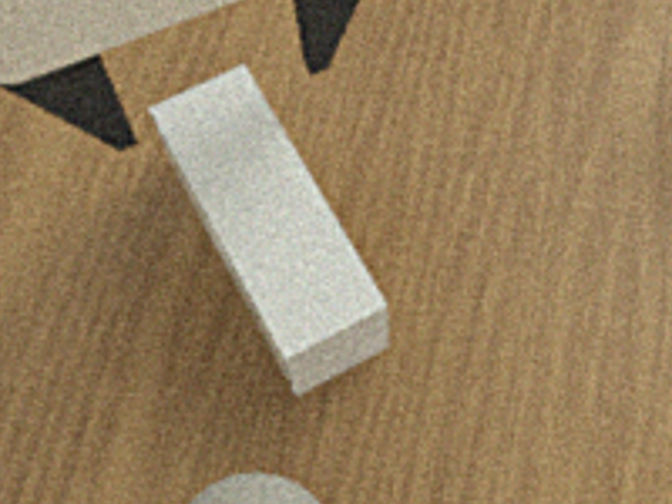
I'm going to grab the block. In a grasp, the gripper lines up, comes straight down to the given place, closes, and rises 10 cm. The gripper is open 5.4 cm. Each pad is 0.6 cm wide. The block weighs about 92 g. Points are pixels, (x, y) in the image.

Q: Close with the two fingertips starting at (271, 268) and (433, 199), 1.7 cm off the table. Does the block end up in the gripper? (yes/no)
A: no
